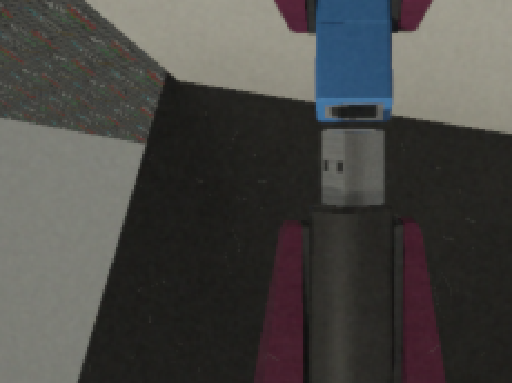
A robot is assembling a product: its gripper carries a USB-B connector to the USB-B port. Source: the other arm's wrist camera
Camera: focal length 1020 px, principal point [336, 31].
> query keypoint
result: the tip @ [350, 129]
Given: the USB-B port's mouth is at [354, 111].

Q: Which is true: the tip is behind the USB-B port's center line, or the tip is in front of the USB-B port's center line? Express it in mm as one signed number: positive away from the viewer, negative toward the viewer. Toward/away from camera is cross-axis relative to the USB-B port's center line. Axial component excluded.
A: -2.0
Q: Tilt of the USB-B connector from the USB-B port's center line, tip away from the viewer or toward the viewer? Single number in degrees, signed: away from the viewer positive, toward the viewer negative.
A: -16.4
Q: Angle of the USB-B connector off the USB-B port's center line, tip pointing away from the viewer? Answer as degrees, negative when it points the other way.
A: -16.4
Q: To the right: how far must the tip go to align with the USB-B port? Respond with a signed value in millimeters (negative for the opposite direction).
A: 0.6
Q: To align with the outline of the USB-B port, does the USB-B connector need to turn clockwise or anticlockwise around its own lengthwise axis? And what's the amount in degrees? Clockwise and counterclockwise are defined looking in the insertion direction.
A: anticlockwise, 39.0°
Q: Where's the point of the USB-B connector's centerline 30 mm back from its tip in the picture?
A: [350, 319]
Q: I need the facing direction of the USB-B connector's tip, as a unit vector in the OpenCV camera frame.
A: [0.00, -1.00, 0.06]
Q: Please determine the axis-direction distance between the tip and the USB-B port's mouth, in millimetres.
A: 3.6 mm
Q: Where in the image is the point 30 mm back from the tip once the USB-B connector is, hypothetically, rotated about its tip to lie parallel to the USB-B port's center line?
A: [352, 323]
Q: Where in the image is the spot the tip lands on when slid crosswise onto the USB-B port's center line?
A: [354, 132]
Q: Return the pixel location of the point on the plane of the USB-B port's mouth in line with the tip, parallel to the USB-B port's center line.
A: [350, 108]
